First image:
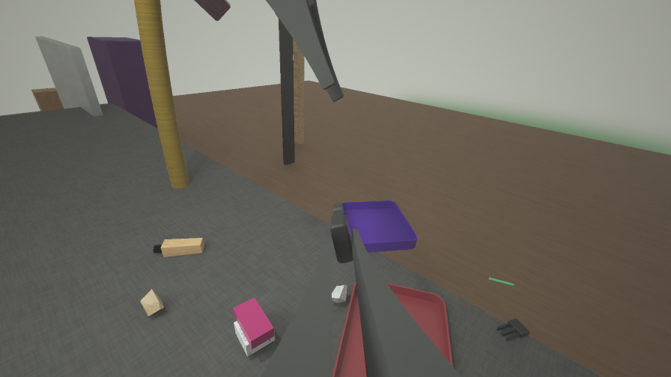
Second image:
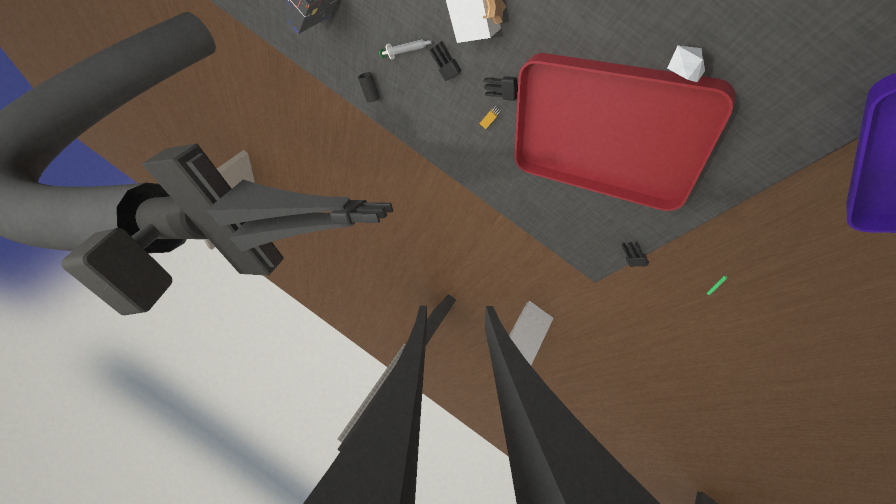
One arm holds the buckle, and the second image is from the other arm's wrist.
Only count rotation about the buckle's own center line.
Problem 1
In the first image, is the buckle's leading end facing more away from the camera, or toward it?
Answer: away
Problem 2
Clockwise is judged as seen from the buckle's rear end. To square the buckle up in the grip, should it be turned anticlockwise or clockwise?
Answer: clockwise
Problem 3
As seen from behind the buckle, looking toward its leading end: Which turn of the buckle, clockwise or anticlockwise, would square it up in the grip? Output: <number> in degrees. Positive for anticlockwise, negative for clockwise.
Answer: -12
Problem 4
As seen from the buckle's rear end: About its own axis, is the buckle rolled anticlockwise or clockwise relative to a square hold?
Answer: anticlockwise
